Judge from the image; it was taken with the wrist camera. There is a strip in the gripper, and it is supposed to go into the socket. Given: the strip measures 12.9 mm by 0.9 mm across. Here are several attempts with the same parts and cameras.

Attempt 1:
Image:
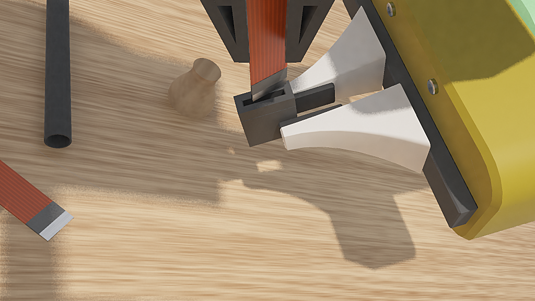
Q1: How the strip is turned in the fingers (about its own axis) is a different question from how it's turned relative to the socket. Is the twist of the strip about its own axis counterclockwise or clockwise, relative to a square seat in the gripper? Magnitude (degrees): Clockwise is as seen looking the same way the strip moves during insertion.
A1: 32° counterclockwise

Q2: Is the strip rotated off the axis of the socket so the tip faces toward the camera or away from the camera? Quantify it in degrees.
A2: 6° away

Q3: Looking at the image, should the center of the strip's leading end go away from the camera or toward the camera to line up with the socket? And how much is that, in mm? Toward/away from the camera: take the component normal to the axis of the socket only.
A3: 0 mm

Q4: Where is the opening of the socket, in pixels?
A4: [263, 97]

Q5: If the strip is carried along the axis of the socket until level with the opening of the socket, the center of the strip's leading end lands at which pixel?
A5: [269, 95]

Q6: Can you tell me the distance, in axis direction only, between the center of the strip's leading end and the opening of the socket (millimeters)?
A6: 2

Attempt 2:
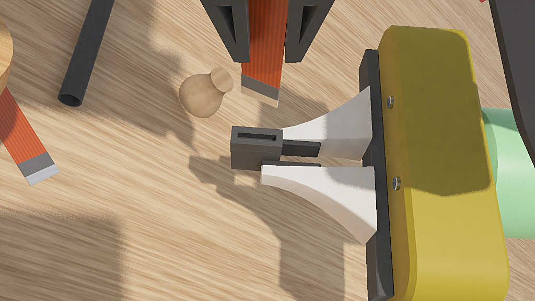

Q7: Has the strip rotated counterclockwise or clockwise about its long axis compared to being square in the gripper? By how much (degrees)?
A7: 26° clockwise

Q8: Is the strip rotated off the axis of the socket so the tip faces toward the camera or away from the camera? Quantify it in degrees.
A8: 3° toward

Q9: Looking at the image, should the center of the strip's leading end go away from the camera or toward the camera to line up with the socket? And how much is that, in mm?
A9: 0 mm

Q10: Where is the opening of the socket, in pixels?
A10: [256, 136]

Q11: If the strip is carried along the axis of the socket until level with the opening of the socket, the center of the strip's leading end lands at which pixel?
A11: [256, 135]

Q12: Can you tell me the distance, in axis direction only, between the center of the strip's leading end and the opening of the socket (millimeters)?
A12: 25

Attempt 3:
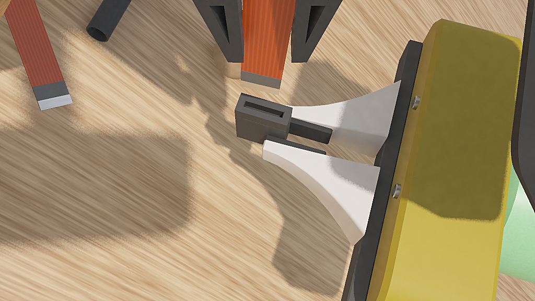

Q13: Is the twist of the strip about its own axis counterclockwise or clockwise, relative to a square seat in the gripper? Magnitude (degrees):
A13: 13° clockwise

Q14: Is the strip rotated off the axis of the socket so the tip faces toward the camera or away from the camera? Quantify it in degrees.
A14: 1° away

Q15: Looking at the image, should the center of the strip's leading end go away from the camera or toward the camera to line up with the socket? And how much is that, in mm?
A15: 0 mm

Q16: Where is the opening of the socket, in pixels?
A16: [263, 108]

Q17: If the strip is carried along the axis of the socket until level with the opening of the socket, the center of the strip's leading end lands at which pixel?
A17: [259, 107]

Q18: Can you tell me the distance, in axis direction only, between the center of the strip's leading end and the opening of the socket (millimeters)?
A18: 13

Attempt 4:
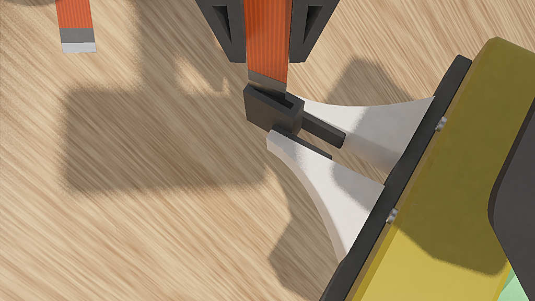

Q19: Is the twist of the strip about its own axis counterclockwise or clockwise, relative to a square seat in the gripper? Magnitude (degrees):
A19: 24° clockwise

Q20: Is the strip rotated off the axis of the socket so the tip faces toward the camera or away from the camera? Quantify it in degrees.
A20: 2° toward

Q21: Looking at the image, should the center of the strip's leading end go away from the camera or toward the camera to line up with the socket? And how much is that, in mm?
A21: 1 mm toward

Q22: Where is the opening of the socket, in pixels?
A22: [273, 95]

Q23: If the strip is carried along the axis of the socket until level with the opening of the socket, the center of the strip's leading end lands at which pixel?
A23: [267, 92]

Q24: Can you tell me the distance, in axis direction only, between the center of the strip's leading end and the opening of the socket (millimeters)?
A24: 1
